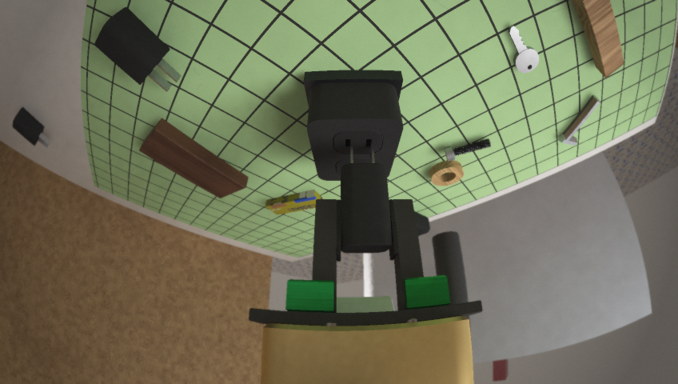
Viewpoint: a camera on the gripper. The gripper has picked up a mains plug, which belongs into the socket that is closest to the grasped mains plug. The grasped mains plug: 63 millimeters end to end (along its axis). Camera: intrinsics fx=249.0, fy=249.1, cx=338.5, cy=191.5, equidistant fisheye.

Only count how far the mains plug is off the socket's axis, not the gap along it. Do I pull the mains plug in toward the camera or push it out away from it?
Pull it in toward the camera, 4 mm.
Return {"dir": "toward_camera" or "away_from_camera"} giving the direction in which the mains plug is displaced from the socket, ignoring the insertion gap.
{"dir": "away_from_camera"}
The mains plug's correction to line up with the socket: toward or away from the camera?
Toward
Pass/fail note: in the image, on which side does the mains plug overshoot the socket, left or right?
Right
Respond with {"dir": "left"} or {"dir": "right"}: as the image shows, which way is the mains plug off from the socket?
{"dir": "right"}
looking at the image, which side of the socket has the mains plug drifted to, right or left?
right
